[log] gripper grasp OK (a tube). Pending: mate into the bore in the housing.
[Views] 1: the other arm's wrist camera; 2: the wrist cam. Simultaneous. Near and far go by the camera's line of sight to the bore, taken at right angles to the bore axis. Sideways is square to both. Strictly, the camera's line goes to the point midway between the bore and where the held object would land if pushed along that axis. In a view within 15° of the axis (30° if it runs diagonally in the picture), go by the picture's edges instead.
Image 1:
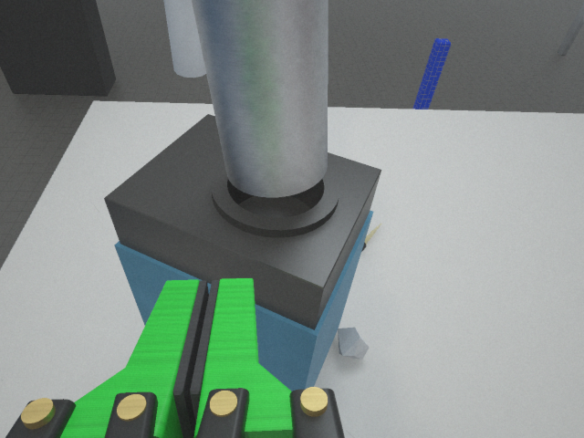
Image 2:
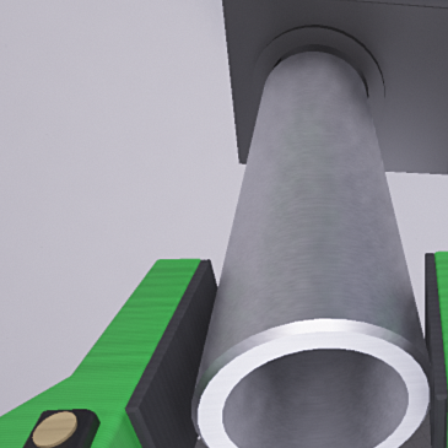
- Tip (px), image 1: [277, 165]
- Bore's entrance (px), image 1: [276, 183]
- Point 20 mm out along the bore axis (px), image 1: [278, 141]
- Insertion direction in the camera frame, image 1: [-0.07, 0.70, 0.71]
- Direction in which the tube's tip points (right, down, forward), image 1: [0.06, 0.74, 0.67]
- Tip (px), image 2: [316, 101]
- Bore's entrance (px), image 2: [318, 93]
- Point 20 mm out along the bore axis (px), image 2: [311, 113]
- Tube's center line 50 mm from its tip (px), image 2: [316, 165]
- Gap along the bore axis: 9 mm
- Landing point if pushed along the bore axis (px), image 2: [319, 93]
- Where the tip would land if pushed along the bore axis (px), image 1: [276, 183]

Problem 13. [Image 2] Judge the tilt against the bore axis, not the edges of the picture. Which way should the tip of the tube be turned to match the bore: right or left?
Right

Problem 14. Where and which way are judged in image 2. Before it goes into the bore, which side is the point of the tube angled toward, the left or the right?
It's angled toward the left.
